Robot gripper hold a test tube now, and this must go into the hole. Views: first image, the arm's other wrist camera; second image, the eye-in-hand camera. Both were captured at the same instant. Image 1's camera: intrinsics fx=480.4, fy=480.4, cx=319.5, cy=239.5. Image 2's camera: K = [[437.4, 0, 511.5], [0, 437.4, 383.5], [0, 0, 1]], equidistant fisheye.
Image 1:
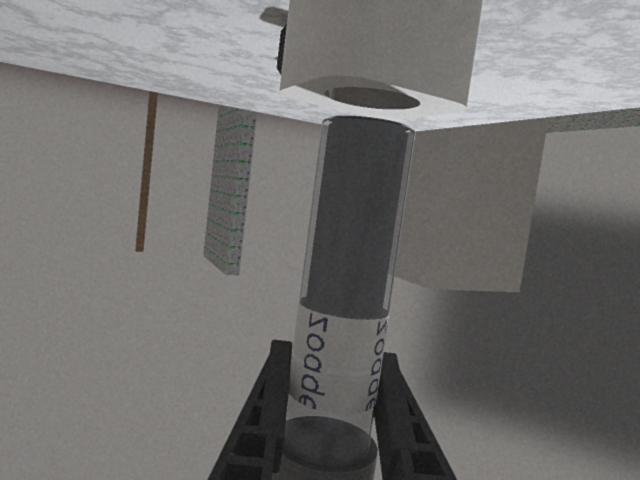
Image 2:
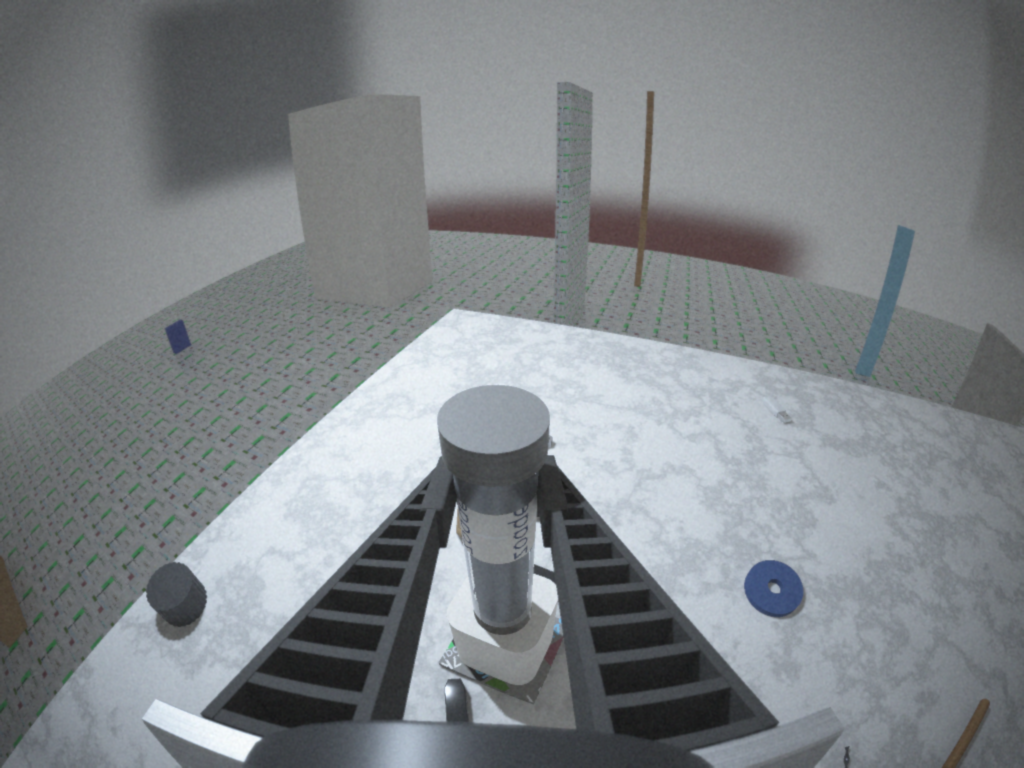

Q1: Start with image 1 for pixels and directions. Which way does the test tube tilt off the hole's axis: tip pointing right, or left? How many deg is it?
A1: 0°

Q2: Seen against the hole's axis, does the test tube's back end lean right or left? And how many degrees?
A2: 0°

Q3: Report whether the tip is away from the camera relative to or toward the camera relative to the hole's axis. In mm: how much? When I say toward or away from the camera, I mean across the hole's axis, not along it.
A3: 0 mm
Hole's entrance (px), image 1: (372, 99)
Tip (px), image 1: (368, 124)
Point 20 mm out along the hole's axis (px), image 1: (363, 165)
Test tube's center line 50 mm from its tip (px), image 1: (346, 284)
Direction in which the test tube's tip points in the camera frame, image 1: [0.13, -0.99, -0.10]
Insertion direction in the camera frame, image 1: [0.12, -0.99, -0.10]
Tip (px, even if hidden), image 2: (502, 602)
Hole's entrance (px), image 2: (502, 609)
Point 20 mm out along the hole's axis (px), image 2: (501, 590)
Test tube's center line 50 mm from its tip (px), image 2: (499, 544)
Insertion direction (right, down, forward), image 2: [0.01, 0.84, 0.54]
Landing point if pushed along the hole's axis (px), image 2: (502, 609)
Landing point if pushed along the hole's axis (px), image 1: (372, 99)
